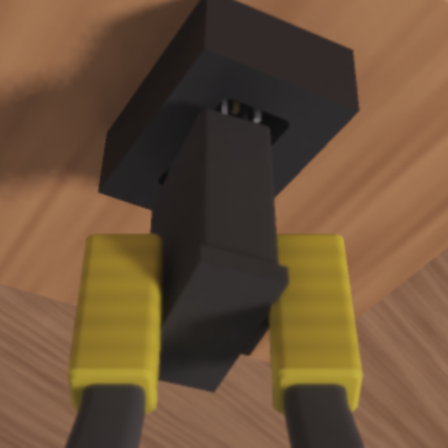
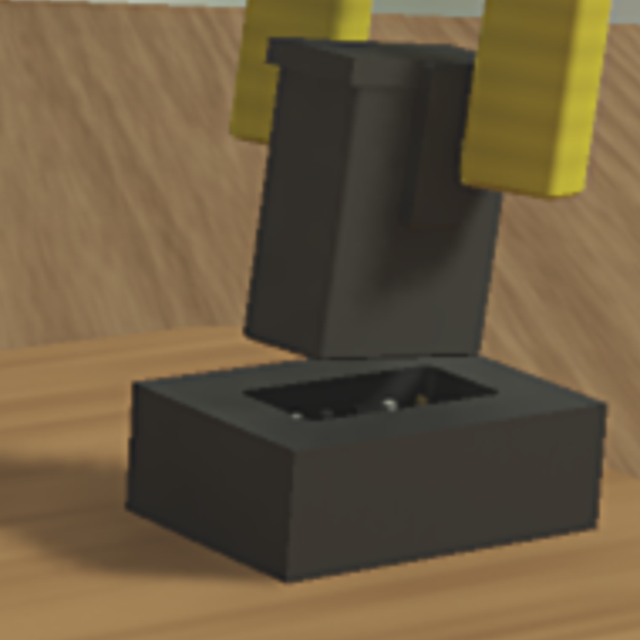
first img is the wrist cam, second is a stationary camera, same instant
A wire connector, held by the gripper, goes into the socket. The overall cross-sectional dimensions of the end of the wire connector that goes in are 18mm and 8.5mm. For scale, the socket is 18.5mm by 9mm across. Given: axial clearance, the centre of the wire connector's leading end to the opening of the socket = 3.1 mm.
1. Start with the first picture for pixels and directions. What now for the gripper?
Tilt the wire connector's rear end 6 degrees farther from the camera, pivoting on its leading end. Roll it 7 degrees clockwise, as seen from its rear end. Shift the wire connector 1.5 mm right and 1.0 mm farther from the camera. Then slide it straight in.

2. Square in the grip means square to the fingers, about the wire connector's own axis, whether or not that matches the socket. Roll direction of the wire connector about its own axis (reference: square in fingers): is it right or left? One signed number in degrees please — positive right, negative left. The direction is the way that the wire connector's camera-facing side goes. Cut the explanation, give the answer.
+21
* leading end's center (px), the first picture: [208, 168]
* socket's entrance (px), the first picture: [221, 154]
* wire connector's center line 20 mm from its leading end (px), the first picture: [207, 310]
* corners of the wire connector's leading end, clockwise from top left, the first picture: [202, 105], [272, 126], [214, 225], [150, 208]
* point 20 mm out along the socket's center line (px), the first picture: [216, 301]
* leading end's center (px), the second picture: [362, 347]
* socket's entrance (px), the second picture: [371, 392]
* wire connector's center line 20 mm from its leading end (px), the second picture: [399, 83]
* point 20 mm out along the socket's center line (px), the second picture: [389, 130]
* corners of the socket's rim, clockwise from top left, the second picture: [235, 391], [430, 364], [505, 393], [309, 422]
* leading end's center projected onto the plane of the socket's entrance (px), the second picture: [359, 386]
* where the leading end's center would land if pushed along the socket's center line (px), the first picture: [209, 148]

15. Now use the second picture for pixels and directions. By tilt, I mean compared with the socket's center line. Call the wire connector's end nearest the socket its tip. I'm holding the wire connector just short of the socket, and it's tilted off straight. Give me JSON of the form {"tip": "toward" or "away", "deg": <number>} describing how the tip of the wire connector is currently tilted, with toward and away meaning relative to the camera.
{"tip": "toward", "deg": 5}

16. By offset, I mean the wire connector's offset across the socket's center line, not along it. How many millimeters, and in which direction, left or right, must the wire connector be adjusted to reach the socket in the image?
0.9 mm, right

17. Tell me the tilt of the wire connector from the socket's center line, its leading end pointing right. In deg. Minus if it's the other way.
-4

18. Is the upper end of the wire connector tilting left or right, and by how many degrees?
Right, 4 degrees
